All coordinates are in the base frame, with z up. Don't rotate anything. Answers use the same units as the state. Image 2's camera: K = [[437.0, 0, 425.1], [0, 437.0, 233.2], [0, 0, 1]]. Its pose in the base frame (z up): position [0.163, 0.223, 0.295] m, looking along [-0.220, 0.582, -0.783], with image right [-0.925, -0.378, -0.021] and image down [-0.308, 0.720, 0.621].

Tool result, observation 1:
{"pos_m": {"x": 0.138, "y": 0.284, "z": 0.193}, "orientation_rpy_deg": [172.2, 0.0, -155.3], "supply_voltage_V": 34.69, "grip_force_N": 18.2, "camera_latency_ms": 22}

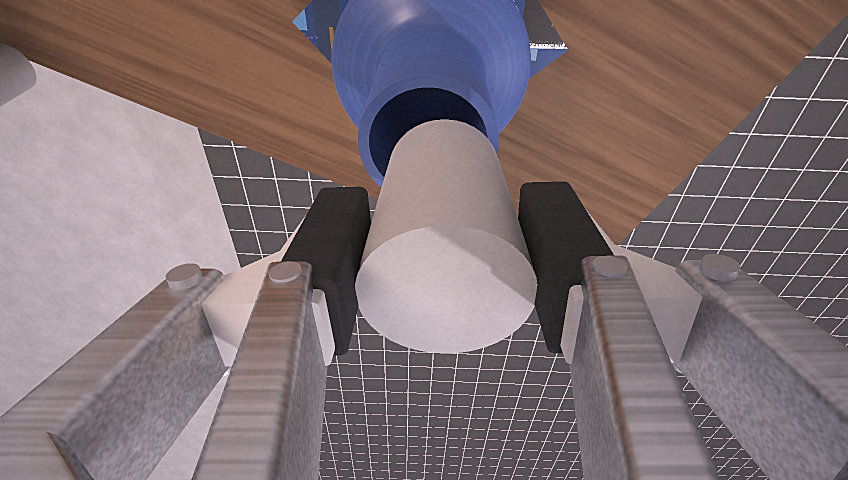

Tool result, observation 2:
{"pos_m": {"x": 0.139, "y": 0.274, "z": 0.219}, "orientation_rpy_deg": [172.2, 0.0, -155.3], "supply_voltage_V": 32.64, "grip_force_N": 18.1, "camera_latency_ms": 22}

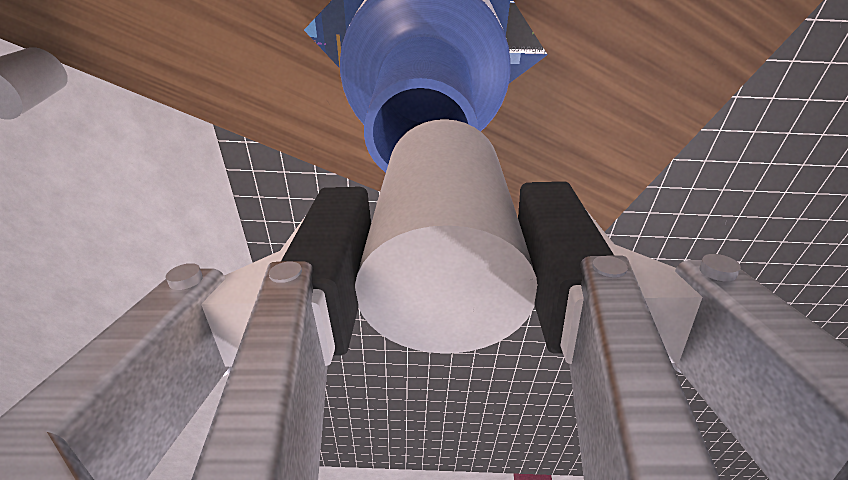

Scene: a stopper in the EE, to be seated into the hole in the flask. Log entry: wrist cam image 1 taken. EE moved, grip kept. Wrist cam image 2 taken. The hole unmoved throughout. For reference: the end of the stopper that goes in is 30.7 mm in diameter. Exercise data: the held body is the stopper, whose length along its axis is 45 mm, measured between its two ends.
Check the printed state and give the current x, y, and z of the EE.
{"x": 0.139, "y": 0.274, "z": 0.219}
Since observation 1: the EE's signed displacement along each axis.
{"x": 0.001, "y": -0.010, "z": 0.026}
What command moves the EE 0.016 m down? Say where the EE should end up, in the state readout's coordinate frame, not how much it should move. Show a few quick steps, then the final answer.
Now at {"x": 0.139, "y": 0.274, "z": 0.219}
Move by {"x": 0.000, "y": 0.000, "z": -0.016}
x: 0.139 + 0.000 = 0.139
y: 0.274 + 0.000 = 0.274
z: 0.219 - 0.016 = 0.203
Answer: {"x": 0.139, "y": 0.274, "z": 0.203}
